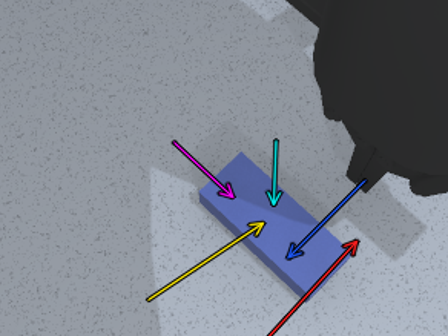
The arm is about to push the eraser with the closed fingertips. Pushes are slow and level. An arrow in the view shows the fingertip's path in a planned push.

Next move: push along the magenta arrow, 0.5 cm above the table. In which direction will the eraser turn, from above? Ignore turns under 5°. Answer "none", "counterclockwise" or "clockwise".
none
